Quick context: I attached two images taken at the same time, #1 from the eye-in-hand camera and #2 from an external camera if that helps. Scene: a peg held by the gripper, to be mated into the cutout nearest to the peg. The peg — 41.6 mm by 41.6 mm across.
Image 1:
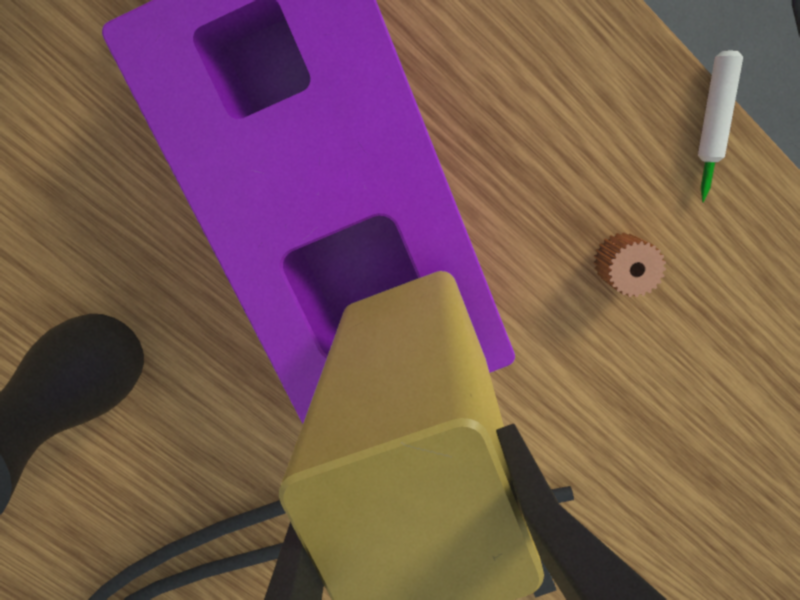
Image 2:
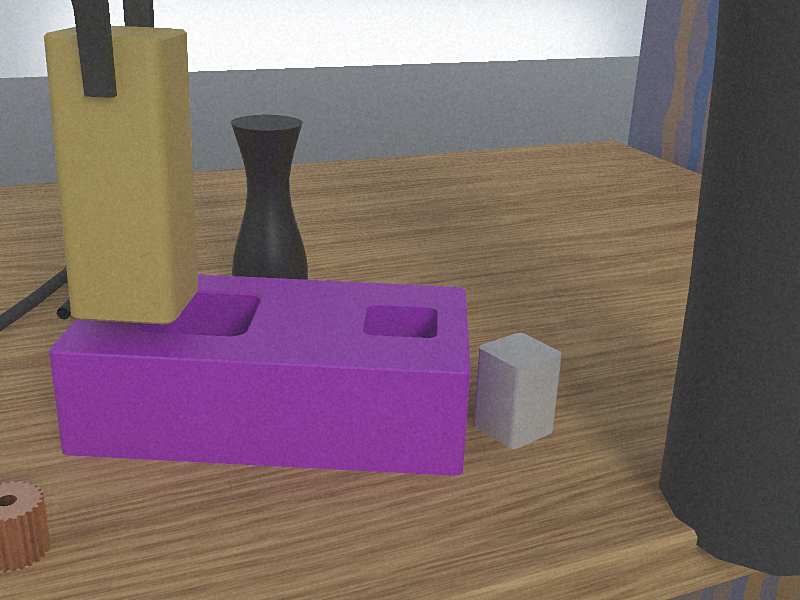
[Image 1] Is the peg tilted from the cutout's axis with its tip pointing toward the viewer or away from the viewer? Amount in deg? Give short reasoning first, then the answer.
If it were straight, the peg would be seen about 20° from end-on
It's seen about 21° from end-on
Its rear end leans 21 - 20 = 1° away from the viewer, so its tip points toward the viewer
=> Toward, 1°
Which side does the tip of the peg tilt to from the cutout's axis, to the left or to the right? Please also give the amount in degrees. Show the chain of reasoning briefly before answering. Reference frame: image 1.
Tip at (415, 339)
50 mm back along its center line: (414, 403)
If it were straight, that would be at (421, 401)
The difference has a component of 6.3 px to the left
At about 3.59 px/mm, that's 6.3 / 3.59 = 1.8 mm
Its rear end leans asin(1.8 / 50) = 2° that way, so its tip points to the right
=> Right, 2°
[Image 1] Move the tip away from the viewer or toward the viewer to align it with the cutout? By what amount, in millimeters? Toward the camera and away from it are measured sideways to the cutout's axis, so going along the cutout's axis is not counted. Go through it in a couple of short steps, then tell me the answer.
Image 1: tip at (415, 339), cutout at (357, 289)
Image 2: tip at (137, 303), cutout at (202, 311)
Let g be the gap along the axis, d the offset away from image 1's camera, and s the offset to the right in image 1
s ≈ 21.4 mm
In image 1 it looks 12.9 mm out along the axis: 0.27 g + 0.95 d - 0.17 s = 12.9
In image 2 it looks 4.5 mm out along the axis: 0.91 g + 0.26 d - 0.31 s = 4.5
Solving: g = 7.9 mm, d = 15.2 mm
=> Toward, 15.2 mm
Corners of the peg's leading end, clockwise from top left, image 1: (342, 309), (447, 269), (486, 368), (384, 404)
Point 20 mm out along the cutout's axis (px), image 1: (354, 305)
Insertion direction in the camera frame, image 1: [-0.01, -0.28, 0.96]
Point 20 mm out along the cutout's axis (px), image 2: (199, 267)
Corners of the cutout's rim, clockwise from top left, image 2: (164, 289), (262, 293), (243, 335), (135, 330)
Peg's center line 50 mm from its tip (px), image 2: (128, 183)
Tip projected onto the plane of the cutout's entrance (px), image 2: (138, 321)
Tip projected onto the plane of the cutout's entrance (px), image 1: (414, 332)
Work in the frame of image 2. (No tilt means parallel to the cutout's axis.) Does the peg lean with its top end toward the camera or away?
away
